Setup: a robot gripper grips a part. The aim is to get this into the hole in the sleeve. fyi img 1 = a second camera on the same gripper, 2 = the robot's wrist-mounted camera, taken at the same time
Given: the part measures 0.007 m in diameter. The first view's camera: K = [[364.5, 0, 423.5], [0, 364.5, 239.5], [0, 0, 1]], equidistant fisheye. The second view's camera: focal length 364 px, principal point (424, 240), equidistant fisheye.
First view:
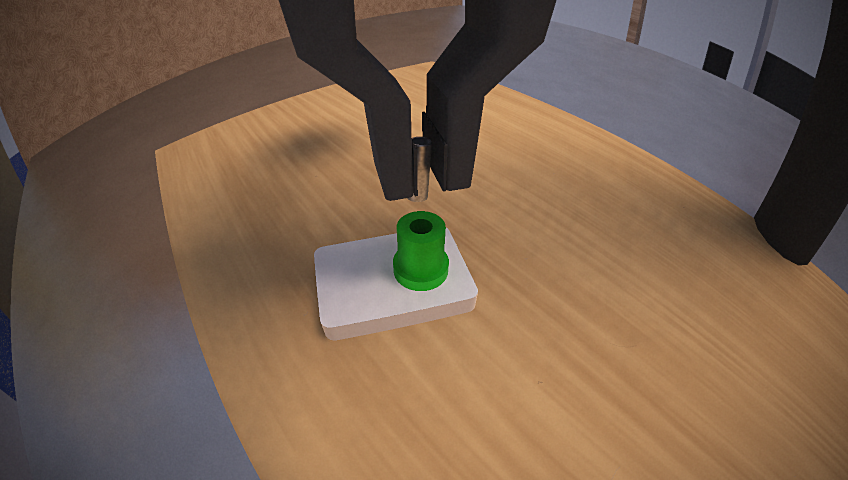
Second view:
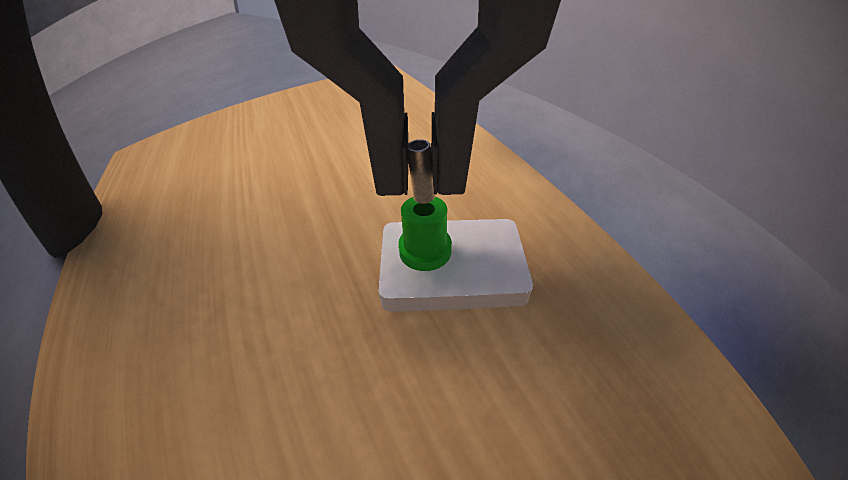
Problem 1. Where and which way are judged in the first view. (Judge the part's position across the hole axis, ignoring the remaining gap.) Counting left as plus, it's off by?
1.4 mm
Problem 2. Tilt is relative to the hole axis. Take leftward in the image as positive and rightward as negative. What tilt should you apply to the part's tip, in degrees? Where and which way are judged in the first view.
-3.0°
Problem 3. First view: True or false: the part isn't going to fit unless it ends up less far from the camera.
True
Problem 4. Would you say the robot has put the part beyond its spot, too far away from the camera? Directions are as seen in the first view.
Yes
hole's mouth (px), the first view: (421, 226)
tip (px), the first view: (417, 196)
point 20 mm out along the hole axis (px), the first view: (421, 175)
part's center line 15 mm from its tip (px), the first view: (419, 154)
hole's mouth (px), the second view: (424, 209)
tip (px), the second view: (424, 196)
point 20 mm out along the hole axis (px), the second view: (422, 160)
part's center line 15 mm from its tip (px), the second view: (419, 157)
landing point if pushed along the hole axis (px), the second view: (424, 217)
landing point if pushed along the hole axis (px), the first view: (417, 217)
